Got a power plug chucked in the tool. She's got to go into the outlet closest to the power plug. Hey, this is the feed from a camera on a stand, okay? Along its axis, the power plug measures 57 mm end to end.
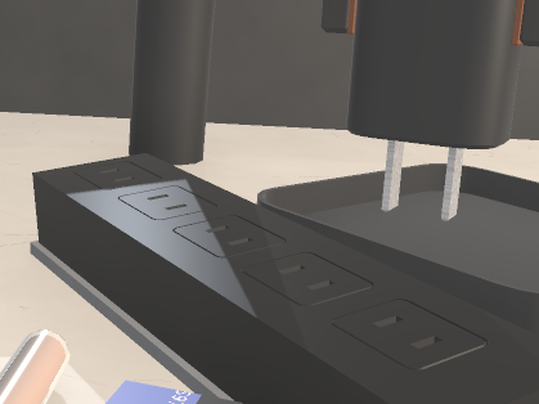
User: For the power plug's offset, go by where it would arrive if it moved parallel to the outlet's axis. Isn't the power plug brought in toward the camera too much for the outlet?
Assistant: Yes

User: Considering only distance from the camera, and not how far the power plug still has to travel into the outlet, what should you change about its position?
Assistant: Move it farther from the camera

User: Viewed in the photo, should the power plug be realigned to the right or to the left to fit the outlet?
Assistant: Left

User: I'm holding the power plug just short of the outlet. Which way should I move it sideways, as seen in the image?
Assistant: Left.

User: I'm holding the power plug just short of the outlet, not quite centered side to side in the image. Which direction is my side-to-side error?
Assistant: Rightward.

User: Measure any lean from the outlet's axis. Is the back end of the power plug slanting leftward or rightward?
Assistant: It slants rightward.

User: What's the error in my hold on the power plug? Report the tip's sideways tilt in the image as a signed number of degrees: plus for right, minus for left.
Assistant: -2.7°

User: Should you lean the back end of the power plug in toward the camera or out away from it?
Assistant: toward
